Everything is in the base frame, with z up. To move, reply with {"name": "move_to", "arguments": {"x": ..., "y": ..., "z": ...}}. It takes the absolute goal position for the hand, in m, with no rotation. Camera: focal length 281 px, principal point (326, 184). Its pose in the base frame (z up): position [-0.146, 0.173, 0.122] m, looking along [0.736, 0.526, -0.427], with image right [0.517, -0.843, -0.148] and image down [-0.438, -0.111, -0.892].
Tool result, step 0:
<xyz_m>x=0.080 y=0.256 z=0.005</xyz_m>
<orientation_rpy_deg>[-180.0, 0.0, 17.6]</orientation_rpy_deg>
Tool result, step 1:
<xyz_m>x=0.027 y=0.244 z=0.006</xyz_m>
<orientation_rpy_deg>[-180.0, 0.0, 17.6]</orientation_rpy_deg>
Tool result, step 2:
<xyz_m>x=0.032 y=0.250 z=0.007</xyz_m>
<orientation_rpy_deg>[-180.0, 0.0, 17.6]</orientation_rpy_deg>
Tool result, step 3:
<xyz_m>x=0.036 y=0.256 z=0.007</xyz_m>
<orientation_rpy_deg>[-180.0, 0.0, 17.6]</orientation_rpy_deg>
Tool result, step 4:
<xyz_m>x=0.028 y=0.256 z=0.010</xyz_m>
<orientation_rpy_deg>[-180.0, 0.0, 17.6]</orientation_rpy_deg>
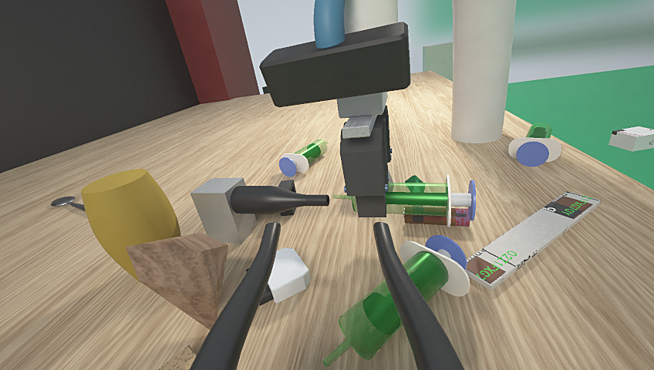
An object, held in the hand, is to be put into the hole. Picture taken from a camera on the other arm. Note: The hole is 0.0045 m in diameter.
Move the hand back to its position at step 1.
{"name": "move_to", "arguments": {"x": 0.027, "y": 0.244, "z": 0.006}}
